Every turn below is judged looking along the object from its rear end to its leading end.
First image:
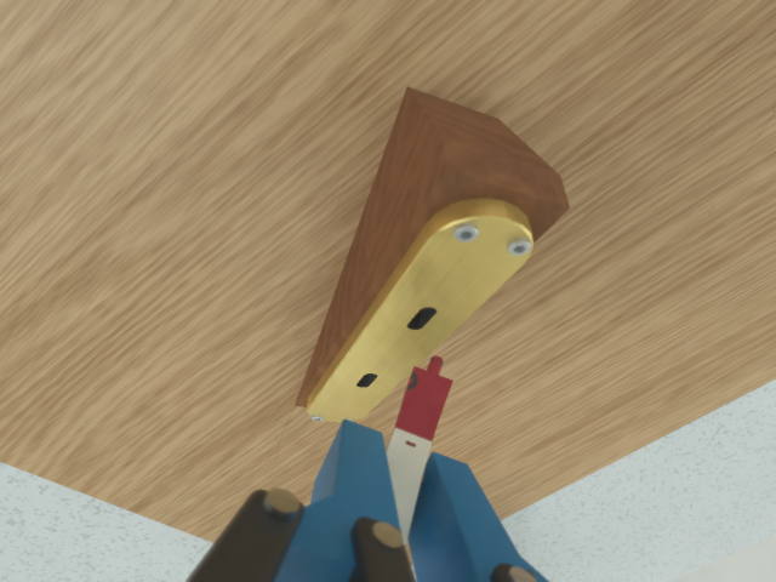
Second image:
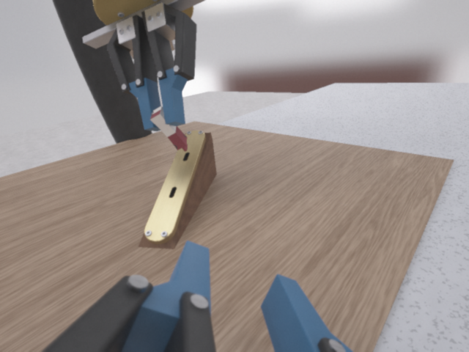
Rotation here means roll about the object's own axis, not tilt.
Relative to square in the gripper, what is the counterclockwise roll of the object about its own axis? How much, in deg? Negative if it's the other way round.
15

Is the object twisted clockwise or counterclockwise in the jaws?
counterclockwise

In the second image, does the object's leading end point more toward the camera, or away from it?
away
